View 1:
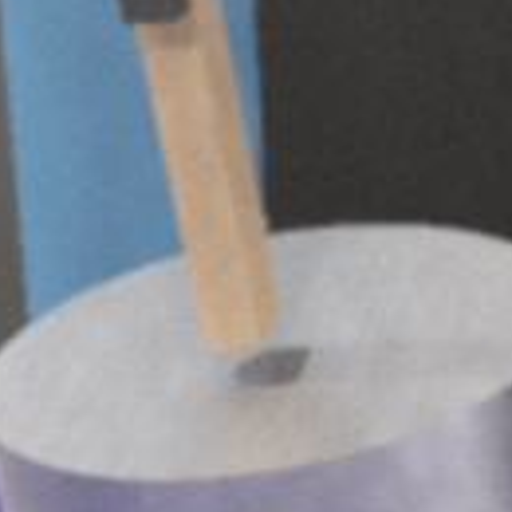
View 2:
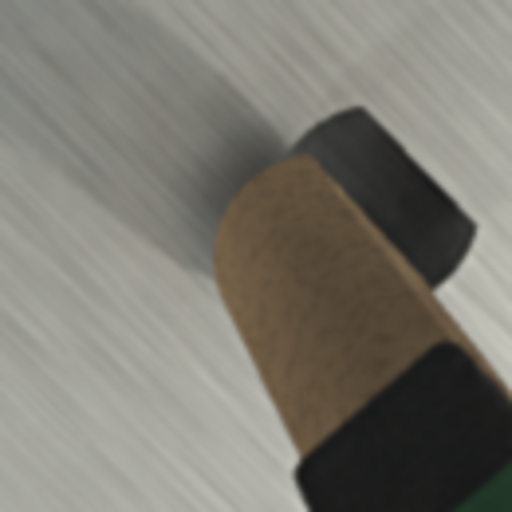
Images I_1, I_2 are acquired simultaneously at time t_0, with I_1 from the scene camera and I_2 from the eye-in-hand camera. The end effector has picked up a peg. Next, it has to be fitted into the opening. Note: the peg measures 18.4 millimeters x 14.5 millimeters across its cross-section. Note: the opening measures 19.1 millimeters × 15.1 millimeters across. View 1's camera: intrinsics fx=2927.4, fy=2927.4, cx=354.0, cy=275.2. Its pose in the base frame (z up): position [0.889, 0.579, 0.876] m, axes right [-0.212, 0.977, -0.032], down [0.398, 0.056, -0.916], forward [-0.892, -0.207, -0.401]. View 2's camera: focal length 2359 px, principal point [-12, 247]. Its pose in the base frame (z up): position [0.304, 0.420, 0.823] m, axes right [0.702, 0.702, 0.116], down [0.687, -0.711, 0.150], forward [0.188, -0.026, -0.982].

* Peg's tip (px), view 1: [248, 330]
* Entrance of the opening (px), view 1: [279, 366]
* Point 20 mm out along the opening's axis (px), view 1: [262, 277]
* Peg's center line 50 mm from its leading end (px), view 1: [201, 105]
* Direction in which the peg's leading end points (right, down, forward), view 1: [0.17, 0.90, 0.41]
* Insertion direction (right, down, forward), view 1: [0.16, 0.91, 0.37]
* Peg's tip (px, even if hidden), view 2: [317, 253]
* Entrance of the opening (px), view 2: [375, 208]
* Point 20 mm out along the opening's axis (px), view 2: [419, 265]
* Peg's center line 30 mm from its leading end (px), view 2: [392, 365]
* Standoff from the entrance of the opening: 7.4 mm
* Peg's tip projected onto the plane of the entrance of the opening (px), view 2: [304, 233]
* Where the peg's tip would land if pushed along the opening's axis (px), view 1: [254, 362]
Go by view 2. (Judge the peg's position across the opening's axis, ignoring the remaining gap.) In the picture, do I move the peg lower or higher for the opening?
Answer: Move it higher in the picture.
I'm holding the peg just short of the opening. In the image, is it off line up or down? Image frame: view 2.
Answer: down
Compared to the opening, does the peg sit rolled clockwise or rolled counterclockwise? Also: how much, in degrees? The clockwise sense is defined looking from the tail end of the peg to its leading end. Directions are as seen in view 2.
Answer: Clockwise, 1.9°
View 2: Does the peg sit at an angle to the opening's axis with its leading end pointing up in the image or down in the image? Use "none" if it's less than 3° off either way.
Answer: none
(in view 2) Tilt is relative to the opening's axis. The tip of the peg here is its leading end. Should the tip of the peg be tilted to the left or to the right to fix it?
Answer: The tip should be tilted to the right.
